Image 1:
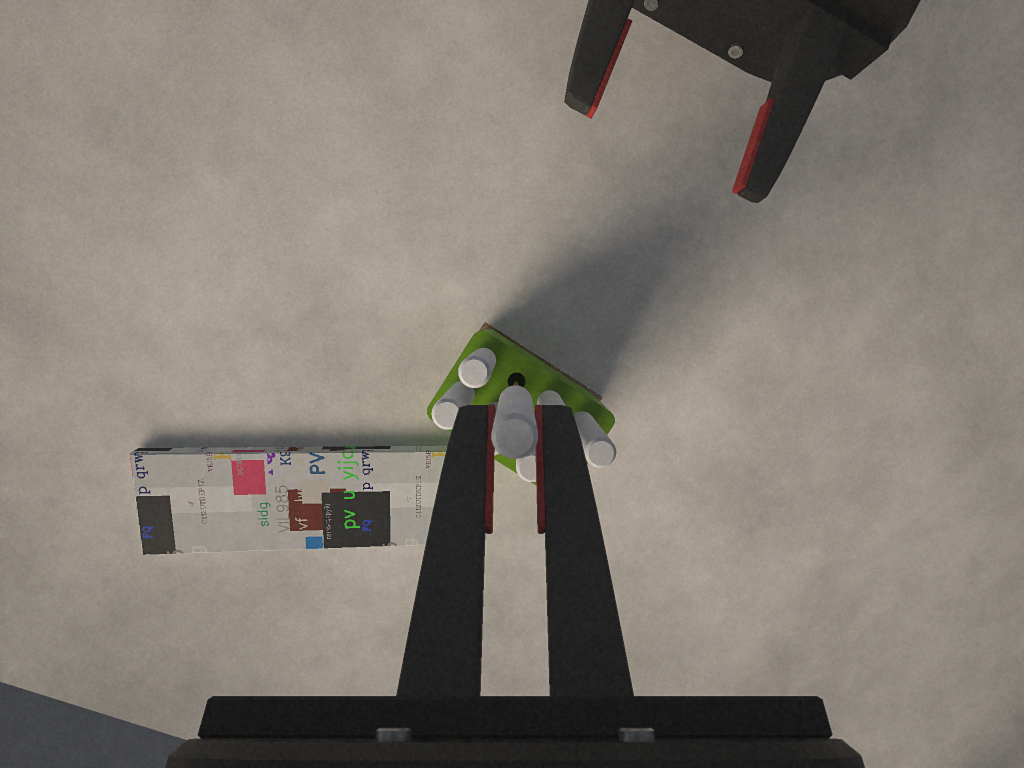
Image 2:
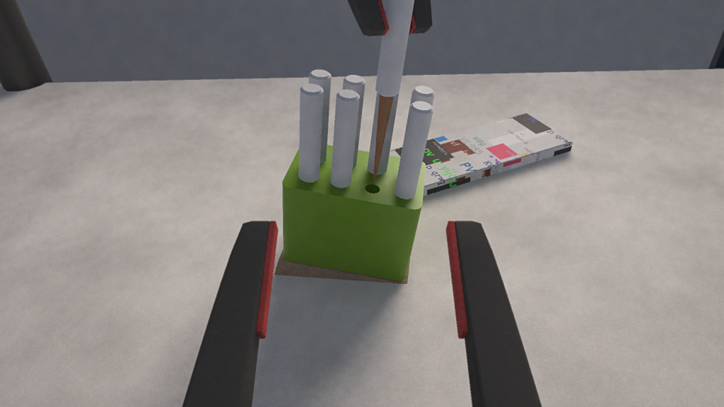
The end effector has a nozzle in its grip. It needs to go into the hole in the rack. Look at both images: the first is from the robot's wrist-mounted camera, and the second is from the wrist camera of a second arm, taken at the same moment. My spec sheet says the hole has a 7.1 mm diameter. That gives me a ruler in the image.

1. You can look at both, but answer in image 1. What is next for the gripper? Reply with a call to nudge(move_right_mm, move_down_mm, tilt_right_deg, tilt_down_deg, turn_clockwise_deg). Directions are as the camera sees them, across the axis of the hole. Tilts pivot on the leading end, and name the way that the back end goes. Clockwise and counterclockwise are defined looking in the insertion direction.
nudge(0.3, 0.0, 0, 0, 0)
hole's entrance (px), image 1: x=516, y=381
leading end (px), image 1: x=515, y=382
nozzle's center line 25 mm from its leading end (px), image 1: x=515, y=392
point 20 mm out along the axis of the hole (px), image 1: x=516, y=388
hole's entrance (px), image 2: x=372, y=188
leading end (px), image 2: x=374, y=179
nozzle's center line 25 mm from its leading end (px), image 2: x=381, y=133
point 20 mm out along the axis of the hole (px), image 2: x=377, y=153
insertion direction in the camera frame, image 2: [-0.10, 0.77, 0.63]
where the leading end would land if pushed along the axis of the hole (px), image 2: x=373, y=188
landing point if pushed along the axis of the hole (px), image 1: x=515, y=381
